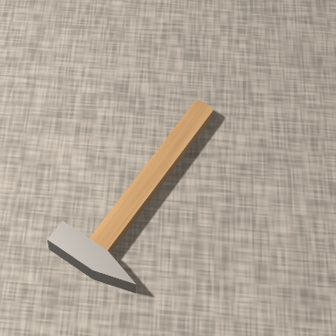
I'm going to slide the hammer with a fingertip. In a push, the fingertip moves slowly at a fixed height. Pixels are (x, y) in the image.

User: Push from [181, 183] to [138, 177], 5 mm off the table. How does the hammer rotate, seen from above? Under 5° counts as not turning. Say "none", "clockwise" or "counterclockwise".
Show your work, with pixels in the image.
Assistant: In the image, it goes mostly left.
The center of mass is at [95, 245].
The push's line passes above the center of mass.
Pushing left, above the center of mass, turns it counterclockwise.
Answer: counterclockwise
